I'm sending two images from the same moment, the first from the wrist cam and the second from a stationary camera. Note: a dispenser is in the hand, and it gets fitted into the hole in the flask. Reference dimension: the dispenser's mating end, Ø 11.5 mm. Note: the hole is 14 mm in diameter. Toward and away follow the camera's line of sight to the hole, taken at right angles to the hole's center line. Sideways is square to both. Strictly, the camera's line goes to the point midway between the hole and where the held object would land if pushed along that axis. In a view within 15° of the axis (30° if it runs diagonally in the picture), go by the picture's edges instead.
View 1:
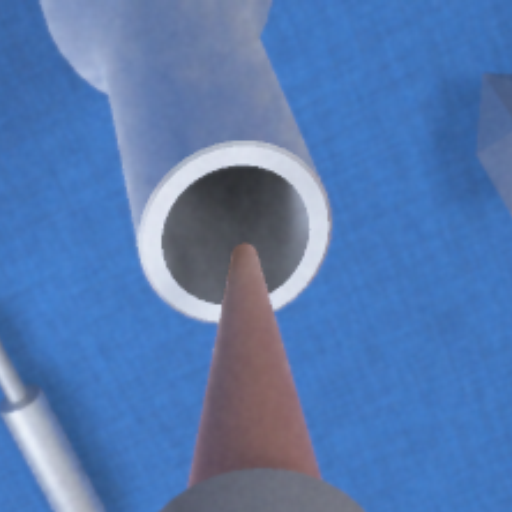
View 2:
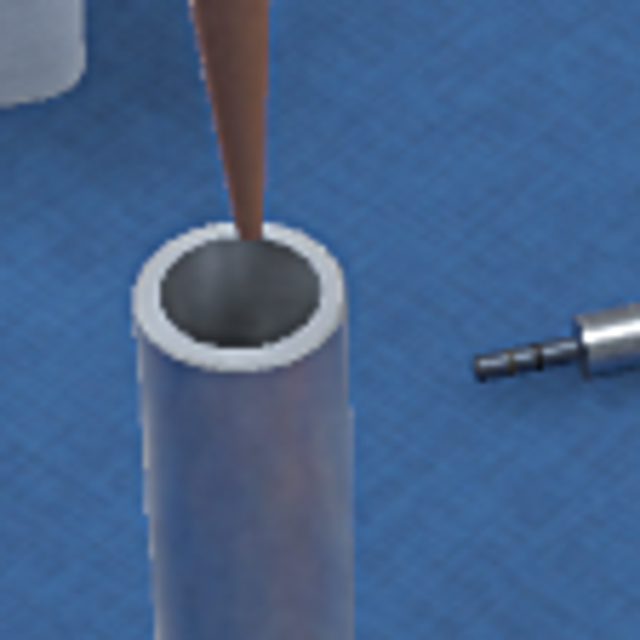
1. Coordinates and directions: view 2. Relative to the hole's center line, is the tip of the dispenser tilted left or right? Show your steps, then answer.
Tip at [249, 232]
20 mm back along its center line: [233, 40]
If it were straight, that would be at [242, 56]
The difference has a component of 8.2 px left
At about 12.17 px/mm, that's 8.2 / 12.17 = 0.7 mm
Its rear end leans asin(0.7 / 20) = 2° that way, so its tip points right
Answer: Right
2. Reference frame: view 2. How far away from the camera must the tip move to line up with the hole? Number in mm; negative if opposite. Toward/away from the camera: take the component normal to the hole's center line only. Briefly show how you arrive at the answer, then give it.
View 2: tip at [249, 232], hole at [240, 292]
View 1: tip at [244, 255], hole at [235, 237]
Let g be the gap along the axis, d the offset away from view 2's camera, and s the offset to the right in view 2
s ≈ 1.0 mm
In view 2 it looks 5.0 mm out along the axis: 0.72 g + 0.7 d = 5.0
In view 1 it looks 1.8 mm out along the axis: 0.42 g - 0.56 d - 0.72 s = 1.8
Solving: g = 6.5 mm, d = 0.4 mm
Answer: -0.4
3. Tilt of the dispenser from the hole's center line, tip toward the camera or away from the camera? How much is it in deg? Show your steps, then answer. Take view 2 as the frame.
If it were straight, the dispenser would be seen about 47° from end-on
It's seen about 53° from end-on
Its rear end leans 53 - 47 = 6° away from the camera, so its tip points toward the camera
Answer: Toward, 6 degrees
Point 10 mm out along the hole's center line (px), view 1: [249, 282]
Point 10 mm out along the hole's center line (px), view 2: [236, 207]
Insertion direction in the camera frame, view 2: [0.01, 0.74, 0.68]
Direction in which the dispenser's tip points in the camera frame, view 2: [0.05, 0.80, 0.60]
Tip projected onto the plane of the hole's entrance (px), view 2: [251, 288]
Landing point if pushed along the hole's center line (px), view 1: [235, 226]
